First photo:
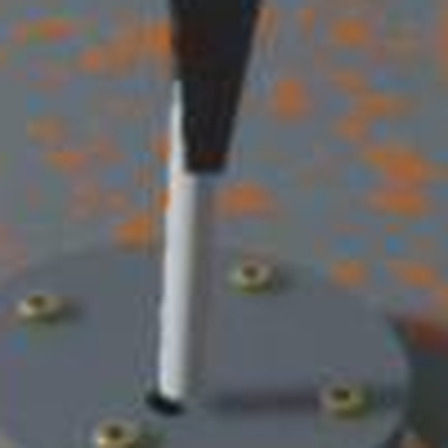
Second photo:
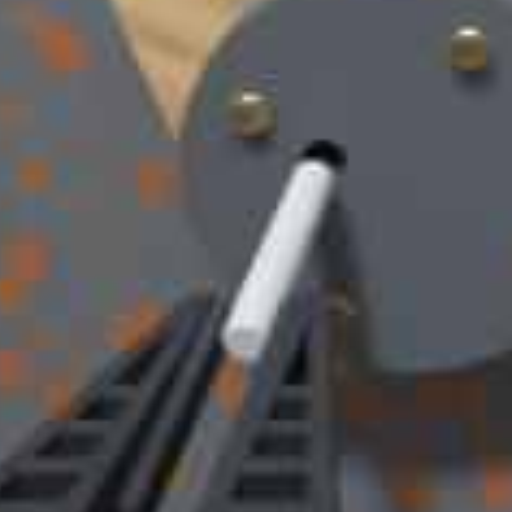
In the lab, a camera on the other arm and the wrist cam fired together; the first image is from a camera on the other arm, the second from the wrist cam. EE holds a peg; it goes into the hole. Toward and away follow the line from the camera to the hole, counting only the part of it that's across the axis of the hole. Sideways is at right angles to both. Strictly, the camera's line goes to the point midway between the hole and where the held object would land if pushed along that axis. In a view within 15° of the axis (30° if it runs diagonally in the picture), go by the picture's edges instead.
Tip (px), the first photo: (182, 391)
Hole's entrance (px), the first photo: (169, 402)
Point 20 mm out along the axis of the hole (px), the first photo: (177, 255)
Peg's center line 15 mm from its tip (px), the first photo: (188, 281)
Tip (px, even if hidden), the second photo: (315, 178)
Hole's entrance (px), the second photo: (323, 160)
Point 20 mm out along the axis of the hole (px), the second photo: (293, 234)
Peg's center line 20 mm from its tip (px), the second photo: (283, 254)
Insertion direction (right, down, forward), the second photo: [0.00, -0.37, 0.93]
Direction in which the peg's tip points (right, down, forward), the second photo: [0.00, -0.37, 0.93]
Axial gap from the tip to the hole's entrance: 2.2 mm
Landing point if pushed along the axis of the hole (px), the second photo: (318, 170)
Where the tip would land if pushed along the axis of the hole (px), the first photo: (181, 406)
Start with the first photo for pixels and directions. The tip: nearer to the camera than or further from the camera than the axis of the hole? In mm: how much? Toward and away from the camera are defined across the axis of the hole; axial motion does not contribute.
Nearer, 0.7 mm
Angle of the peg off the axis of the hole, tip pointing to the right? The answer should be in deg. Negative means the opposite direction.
0
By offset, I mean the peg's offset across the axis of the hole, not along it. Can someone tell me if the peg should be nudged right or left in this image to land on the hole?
It should be nudged left.
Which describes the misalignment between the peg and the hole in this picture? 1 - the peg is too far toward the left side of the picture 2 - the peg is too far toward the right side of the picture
2
